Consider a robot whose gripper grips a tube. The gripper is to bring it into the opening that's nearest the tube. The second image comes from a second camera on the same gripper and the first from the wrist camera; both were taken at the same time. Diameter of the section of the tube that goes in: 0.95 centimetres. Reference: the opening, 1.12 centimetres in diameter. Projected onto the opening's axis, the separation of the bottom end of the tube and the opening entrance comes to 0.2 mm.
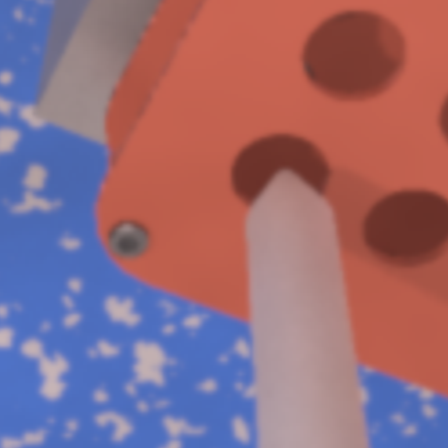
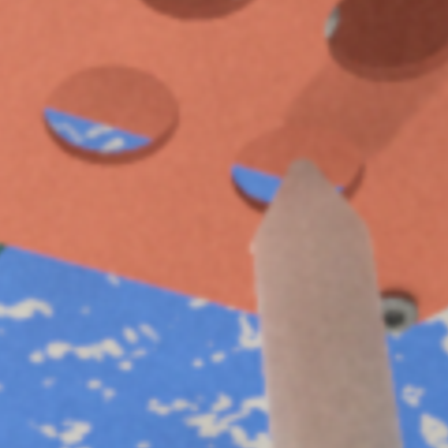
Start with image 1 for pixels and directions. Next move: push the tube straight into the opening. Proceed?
Yes. It's lined up and straight, so guide it straight in.
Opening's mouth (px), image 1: [280, 175]
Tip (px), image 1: [285, 178]
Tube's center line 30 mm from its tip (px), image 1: [304, 359]
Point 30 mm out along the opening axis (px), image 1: [298, 357]
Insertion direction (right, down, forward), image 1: [0.00, -0.52, 0.86]
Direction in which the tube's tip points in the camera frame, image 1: [0.00, -0.51, 0.86]
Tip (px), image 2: [302, 169]
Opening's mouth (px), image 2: [298, 173]
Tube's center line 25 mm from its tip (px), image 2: [331, 404]
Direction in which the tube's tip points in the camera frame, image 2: [0.00, -0.65, 0.76]
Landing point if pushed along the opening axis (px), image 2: [302, 167]
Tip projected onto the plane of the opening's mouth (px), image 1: [285, 177]
